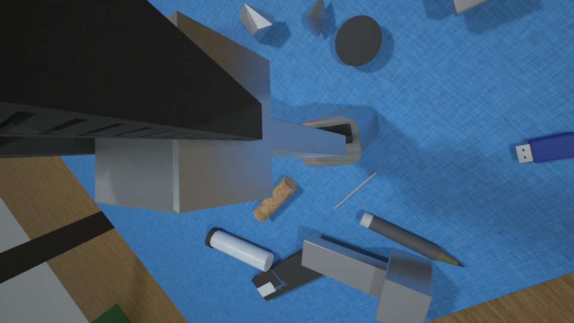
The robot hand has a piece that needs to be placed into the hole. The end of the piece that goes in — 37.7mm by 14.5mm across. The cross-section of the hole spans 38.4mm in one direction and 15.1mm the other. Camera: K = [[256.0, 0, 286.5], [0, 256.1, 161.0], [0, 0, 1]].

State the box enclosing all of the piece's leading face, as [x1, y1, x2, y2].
[301, 136, 345, 157]

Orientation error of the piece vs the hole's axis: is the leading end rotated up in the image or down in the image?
Down

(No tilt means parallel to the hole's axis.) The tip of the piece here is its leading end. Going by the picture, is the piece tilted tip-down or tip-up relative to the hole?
tip-down

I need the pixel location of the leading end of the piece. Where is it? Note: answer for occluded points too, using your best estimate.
x=322, y=147

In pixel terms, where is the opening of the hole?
x=327, y=135

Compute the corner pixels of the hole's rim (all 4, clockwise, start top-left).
x=304, y=129, x=350, y=123, x=353, y=143, x=307, y=147

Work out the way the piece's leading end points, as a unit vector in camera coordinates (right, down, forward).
[0.57, 0.01, 0.82]

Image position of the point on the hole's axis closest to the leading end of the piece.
x=320, y=139

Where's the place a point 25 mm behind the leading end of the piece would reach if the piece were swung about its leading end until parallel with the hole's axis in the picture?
x=308, y=156

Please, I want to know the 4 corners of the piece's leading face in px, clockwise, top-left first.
x=301, y=141, x=344, y=136, x=345, y=154, x=301, y=157

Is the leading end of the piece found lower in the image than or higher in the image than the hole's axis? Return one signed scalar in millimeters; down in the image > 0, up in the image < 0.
6

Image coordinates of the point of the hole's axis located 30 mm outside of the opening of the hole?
x=312, y=144

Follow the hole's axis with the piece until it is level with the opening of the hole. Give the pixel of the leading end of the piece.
x=328, y=143

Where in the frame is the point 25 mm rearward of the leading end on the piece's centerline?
x=304, y=145

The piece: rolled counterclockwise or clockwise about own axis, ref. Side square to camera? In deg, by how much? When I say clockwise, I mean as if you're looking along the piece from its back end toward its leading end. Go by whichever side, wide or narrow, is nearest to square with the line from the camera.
11° counterclockwise
